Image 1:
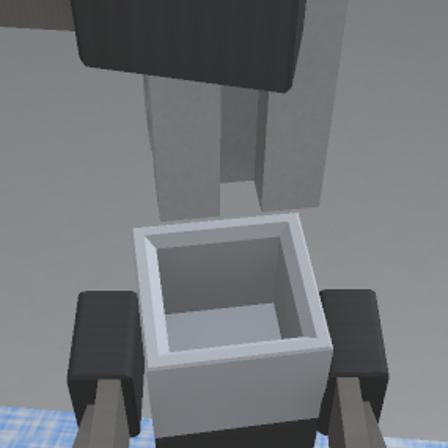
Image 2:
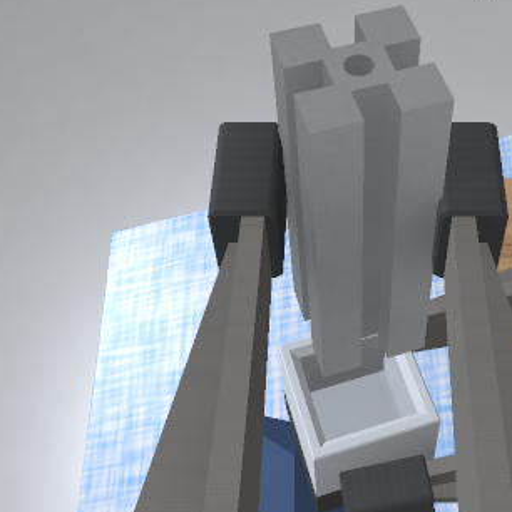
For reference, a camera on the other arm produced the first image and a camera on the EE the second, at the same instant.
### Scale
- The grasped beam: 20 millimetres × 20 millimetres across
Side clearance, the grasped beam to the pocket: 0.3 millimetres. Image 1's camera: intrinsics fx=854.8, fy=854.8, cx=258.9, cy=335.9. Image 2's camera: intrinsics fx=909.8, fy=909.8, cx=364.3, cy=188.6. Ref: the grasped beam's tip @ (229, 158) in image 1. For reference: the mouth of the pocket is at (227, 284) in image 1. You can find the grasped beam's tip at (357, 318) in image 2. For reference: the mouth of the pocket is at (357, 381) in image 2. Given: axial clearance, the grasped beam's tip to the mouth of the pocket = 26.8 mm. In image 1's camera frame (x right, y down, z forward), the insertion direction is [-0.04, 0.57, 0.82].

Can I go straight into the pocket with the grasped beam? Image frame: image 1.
Yes. It's lined up and straight, so slide it straight in.

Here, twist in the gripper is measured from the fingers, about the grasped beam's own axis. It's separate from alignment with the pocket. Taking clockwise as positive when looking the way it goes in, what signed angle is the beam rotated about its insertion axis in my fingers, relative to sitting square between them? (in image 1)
-18.1°

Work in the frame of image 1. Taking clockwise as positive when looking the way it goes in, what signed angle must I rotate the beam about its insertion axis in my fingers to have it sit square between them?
18.1°

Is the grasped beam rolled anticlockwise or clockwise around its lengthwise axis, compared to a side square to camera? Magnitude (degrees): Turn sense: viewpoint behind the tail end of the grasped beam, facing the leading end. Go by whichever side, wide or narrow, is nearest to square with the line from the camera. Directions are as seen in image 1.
Anticlockwise, 9.0 degrees
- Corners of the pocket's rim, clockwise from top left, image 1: (155, 242), (280, 229), (304, 330), (168, 346)
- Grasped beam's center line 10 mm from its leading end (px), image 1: (230, 97)
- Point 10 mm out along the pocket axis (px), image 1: (228, 242)
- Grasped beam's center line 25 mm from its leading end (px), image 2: (358, 244)
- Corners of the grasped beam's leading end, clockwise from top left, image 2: (294, 290), (389, 264), (424, 347), (323, 377)
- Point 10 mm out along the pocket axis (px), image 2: (357, 359)
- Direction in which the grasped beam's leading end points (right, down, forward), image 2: [-0.01, 0.62, 0.78]
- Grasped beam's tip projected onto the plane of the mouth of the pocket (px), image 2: (357, 381)
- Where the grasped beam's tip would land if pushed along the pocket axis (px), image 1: (227, 284)
